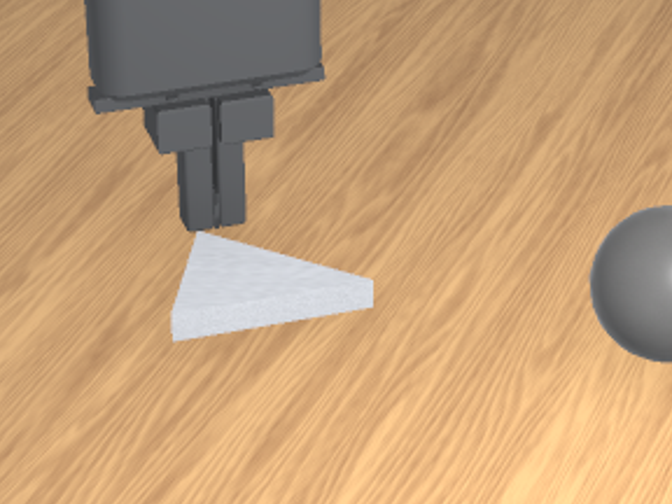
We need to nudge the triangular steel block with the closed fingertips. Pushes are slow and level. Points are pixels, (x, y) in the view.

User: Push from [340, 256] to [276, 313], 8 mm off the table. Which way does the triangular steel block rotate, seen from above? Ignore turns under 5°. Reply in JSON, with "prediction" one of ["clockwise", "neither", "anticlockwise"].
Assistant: {"prediction": "clockwise"}
